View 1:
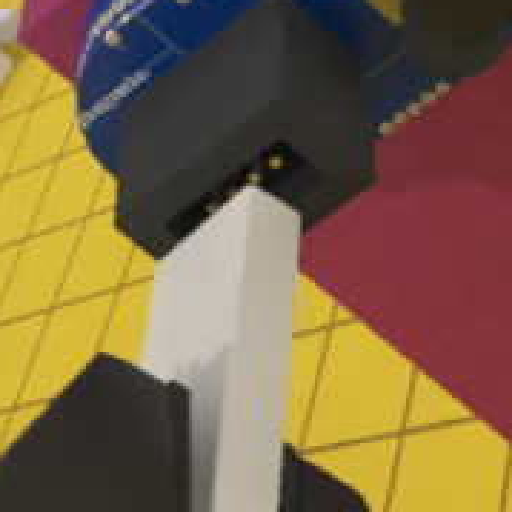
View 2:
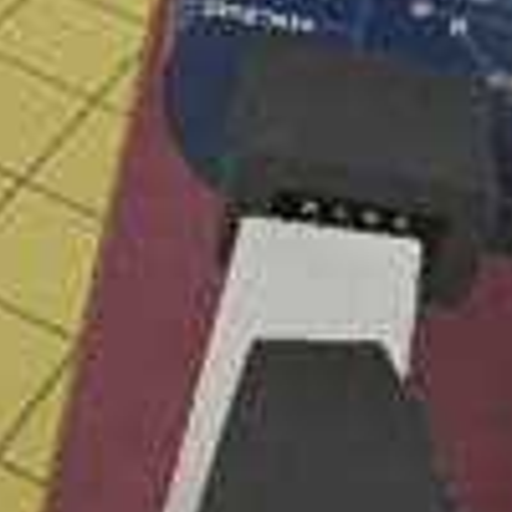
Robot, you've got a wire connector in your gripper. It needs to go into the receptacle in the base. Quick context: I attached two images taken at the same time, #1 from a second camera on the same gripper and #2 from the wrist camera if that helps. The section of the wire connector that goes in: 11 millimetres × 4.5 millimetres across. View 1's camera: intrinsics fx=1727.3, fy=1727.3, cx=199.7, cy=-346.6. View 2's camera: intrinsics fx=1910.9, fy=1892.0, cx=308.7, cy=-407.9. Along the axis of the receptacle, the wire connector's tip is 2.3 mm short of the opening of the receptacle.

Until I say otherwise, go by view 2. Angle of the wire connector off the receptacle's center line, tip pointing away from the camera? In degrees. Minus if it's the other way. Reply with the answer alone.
+2
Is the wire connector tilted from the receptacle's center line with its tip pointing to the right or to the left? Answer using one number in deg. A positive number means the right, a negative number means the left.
+8
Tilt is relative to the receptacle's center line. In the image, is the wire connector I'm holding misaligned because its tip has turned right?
Yes
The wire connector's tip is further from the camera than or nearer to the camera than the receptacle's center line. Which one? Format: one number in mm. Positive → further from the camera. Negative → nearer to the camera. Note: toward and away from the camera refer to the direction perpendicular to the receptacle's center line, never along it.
-0.3
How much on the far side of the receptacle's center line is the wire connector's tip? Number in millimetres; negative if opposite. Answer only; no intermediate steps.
-0.3
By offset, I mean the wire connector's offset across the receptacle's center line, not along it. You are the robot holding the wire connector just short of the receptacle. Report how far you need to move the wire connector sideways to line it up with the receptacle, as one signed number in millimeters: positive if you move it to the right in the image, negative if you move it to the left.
+1.6 mm
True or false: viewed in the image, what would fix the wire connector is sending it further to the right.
True
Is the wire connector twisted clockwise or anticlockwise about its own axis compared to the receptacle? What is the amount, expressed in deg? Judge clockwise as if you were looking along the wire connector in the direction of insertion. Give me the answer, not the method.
Anticlockwise, 9°
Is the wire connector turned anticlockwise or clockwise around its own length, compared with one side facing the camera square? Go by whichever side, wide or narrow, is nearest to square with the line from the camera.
Anticlockwise
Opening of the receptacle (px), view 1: [244, 201]
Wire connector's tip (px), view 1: [228, 238]
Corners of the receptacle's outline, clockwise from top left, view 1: [161, 225], [280, 137], [327, 177], [209, 263]
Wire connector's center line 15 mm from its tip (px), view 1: [203, 433]
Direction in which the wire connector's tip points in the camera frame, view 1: [0.11, -0.49, 0.86]
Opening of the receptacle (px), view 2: [355, 231]
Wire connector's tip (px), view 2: [330, 254]
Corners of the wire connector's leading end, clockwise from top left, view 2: [244, 213], [421, 238], [416, 295], [241, 269]
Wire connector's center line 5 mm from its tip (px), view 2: [318, 311]
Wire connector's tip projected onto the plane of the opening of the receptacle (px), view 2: [330, 227]
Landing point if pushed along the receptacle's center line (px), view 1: [227, 214]
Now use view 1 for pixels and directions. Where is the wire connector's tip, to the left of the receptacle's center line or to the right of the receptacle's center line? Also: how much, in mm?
Left, 1.1 mm
